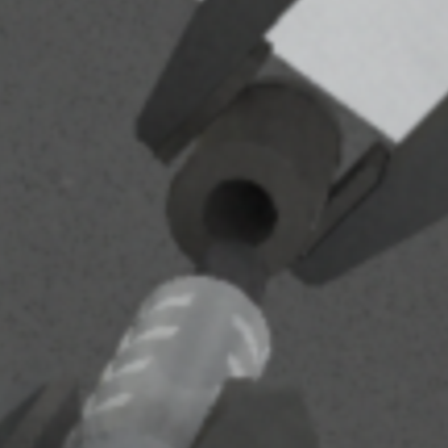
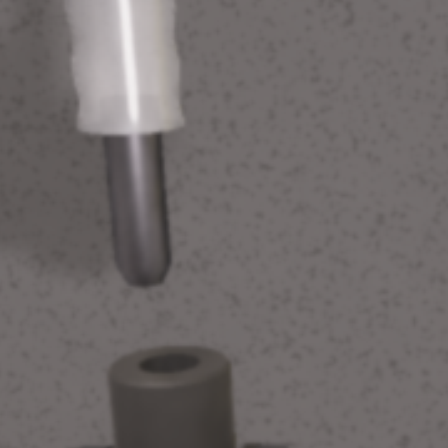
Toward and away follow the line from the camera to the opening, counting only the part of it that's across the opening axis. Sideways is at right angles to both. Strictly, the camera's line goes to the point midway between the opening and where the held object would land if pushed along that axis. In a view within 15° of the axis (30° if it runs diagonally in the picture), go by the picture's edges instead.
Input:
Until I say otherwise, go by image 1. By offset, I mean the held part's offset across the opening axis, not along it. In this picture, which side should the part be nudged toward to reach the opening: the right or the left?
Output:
It should be nudged toward the left.
